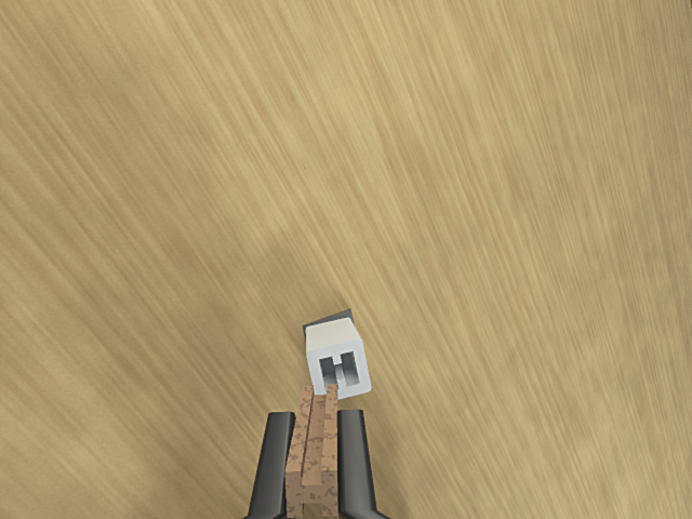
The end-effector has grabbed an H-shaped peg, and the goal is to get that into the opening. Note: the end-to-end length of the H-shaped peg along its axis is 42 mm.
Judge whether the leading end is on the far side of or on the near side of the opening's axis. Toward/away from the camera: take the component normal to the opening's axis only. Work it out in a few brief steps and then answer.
Leading end at [320, 400], opening at [339, 371]
Gap along the axis ≈ 11.6 mm
Pushed straight in, it lands at [319, 385]
Its miss has a component of 9.6 px to the far side
Scale that way ≈ 2.26 px/mm
Offset = 9.6 / 2.26 = 4.2 mm
=> Far side
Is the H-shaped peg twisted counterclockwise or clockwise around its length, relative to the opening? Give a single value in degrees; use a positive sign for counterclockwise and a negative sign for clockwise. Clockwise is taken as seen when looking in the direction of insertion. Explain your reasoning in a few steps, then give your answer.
Across its leading end, its midline runs from [303, 401] to [337, 400]
Matched to the opening, that would run from [304, 403] to [337, 397]
So it's rolled about 10° clockwise
=> -10
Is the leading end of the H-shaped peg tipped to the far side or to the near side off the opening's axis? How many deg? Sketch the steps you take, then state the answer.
If it were straight, the H-shaped peg would be seen about 30° from end-on
It's seen about 31° from end-on
Its rear end leans 31 - 30 = 1° to the far side, so its leading end points to the near side
=> 1 degree to the near side
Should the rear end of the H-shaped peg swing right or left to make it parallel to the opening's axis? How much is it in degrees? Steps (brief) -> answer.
Leading end at [320, 400]
30 mm back along its center line: [315, 459]
If it were straight, that would be at [326, 455]
The difference has a component of 12.1 px left
At about 3.49 px/mm, that's 12.1 / 3.49 = 3.5 mm
Its rear end leans asin(3.5 / 30) = 7° that way, so its leading end points right
=> 7 degrees right
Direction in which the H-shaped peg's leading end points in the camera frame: [-0.02, -0.13, 0.99]
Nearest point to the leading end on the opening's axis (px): [342, 385]
